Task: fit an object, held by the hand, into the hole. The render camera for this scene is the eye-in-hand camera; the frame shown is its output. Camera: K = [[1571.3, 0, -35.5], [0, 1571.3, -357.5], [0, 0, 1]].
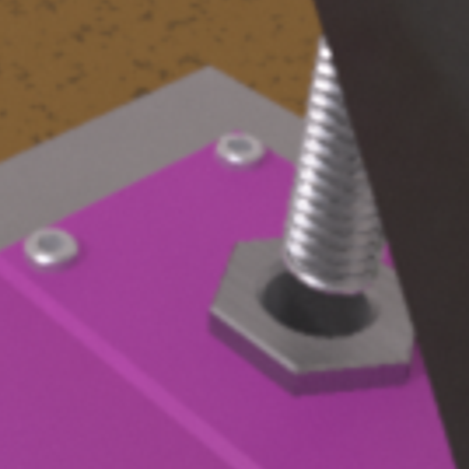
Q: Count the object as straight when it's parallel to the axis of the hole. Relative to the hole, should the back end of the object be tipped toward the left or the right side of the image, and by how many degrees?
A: Toward the left side, 5 degrees
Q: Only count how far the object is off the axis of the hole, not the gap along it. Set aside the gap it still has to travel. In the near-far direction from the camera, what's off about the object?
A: It's too near the camera.
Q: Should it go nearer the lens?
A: No
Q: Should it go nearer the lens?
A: No
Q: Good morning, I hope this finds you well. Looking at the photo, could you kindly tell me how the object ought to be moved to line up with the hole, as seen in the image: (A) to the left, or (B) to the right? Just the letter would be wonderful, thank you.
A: A
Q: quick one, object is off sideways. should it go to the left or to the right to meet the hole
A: to the left
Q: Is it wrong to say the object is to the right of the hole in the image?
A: No
